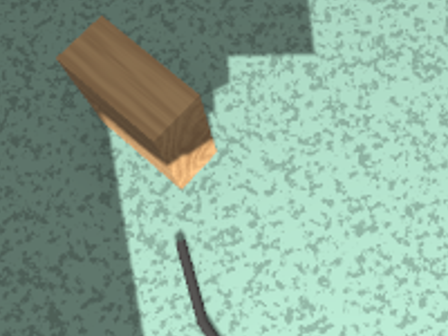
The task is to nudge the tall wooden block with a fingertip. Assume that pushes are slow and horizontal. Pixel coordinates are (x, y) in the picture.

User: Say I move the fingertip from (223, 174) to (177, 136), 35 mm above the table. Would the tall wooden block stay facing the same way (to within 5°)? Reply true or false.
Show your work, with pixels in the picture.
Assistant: In the picture, it goes mostly left.
The center of mass is at (145, 110).
The push's line passes through the center of mass.
Pushing left, through the center of mass, slides it with almost no turn.
Answer: true
